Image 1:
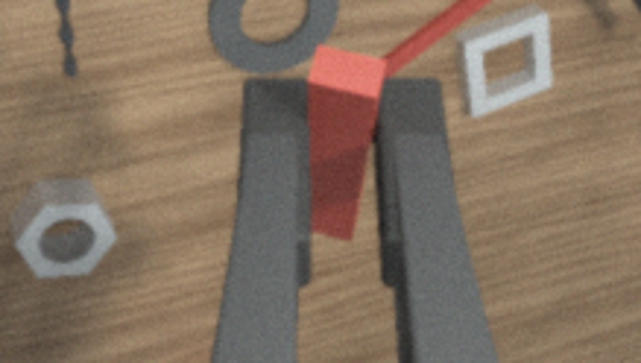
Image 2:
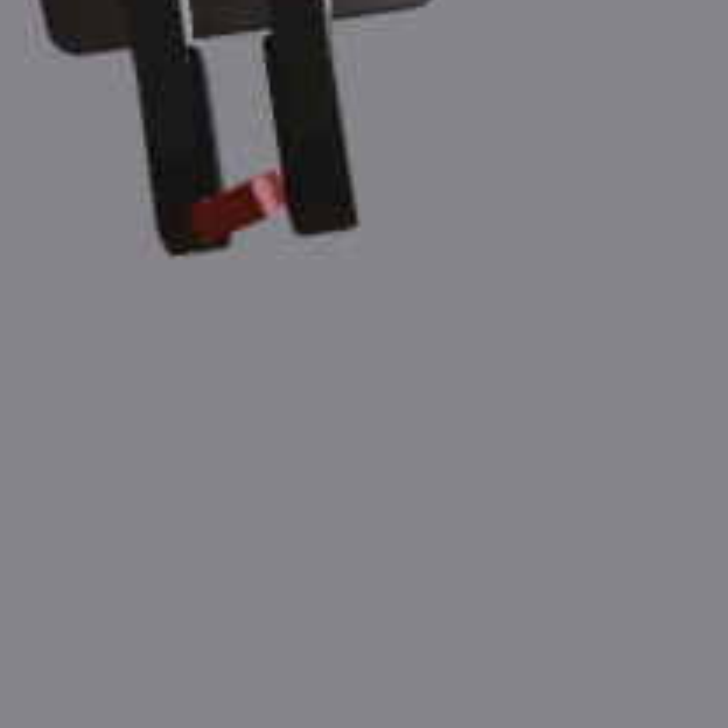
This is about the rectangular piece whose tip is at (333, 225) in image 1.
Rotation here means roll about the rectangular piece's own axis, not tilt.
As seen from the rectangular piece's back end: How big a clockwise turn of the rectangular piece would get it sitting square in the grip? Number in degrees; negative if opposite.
-14.5
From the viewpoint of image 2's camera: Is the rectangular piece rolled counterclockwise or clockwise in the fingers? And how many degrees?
14.5 degrees counterclockwise
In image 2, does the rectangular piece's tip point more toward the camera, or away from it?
toward
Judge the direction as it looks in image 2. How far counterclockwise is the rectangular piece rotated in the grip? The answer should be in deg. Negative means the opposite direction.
14.5
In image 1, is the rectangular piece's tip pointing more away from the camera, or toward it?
away
